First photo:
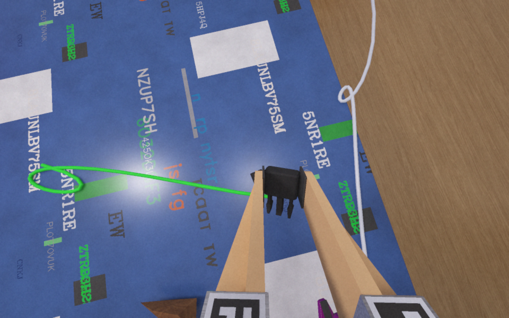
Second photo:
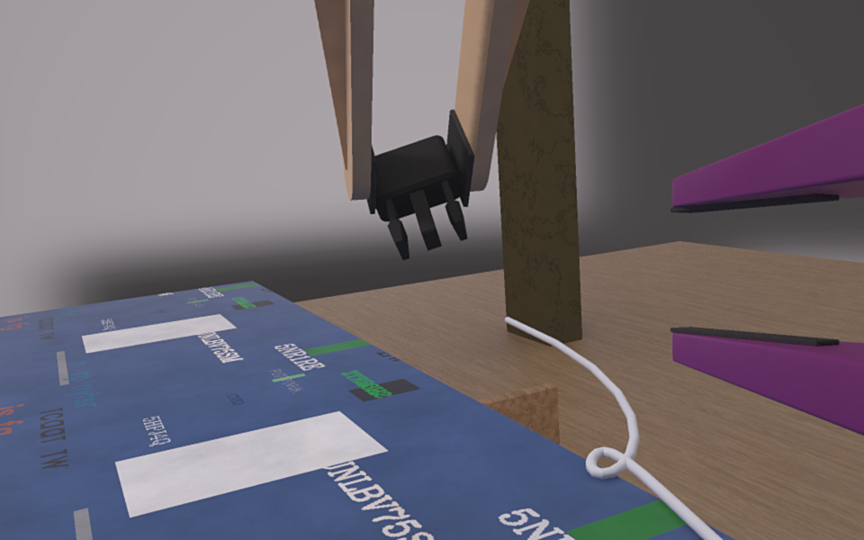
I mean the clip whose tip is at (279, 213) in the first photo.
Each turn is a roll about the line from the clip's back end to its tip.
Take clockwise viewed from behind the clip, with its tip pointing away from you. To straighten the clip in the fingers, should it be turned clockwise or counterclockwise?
counterclockwise
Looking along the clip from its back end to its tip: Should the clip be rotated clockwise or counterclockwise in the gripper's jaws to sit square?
counterclockwise
